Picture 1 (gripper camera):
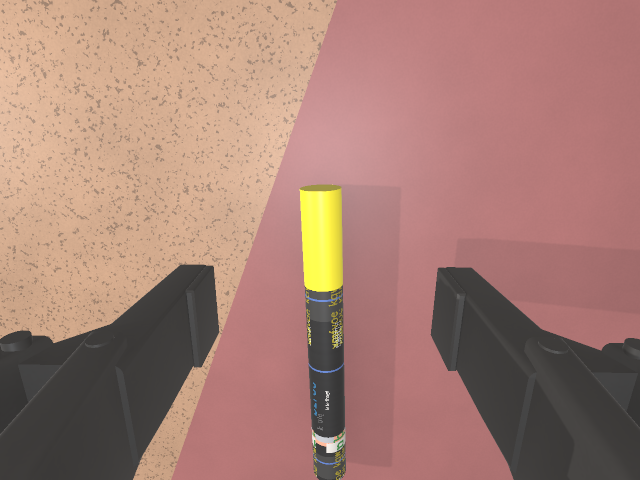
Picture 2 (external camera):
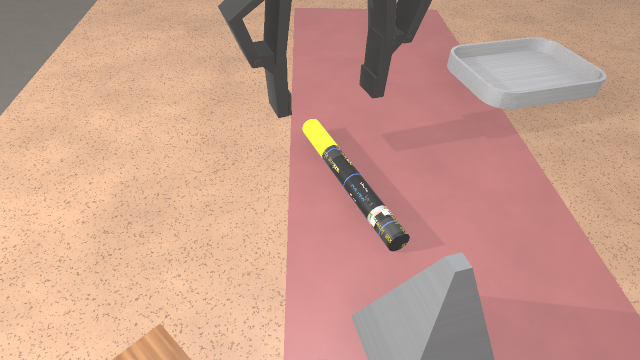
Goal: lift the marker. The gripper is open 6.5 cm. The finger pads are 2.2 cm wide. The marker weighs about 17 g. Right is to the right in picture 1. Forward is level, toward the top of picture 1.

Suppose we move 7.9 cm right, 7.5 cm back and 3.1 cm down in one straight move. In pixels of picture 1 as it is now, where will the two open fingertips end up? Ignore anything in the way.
(431, 425) and (582, 427)

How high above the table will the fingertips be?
2.0 cm

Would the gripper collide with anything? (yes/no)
no

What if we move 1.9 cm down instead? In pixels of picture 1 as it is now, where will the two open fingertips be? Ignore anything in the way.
(232, 274) and (418, 276)

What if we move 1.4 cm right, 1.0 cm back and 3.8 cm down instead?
(280, 279) and (441, 281)

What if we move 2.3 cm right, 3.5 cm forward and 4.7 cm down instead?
(302, 164) and (469, 165)

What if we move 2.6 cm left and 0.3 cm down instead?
(136, 294) and (346, 296)

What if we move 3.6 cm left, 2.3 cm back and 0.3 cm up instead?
(106, 371) and (314, 374)

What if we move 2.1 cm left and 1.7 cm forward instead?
(141, 245) and (366, 247)

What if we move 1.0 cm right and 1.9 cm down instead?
(260, 274) and (447, 276)
